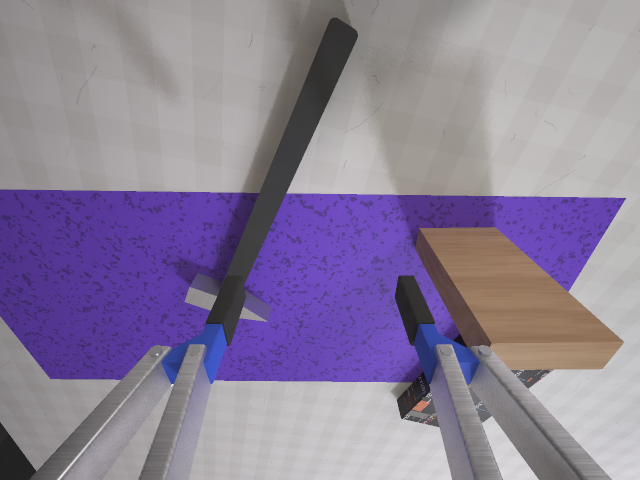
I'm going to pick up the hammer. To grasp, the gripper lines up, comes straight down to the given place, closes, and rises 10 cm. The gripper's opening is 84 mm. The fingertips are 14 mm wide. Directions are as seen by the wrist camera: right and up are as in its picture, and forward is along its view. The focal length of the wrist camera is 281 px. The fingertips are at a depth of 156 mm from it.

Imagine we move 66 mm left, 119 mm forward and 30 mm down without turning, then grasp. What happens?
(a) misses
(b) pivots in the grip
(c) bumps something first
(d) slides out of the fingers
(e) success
c

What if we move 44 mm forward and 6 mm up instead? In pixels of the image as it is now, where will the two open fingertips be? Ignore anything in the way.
[261, 267] and [379, 267]

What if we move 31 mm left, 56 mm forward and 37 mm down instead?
[223, 323] and [335, 323]

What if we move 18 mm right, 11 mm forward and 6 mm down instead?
[279, 293] and [420, 293]

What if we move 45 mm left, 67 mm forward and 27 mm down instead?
[210, 306] and [316, 306]
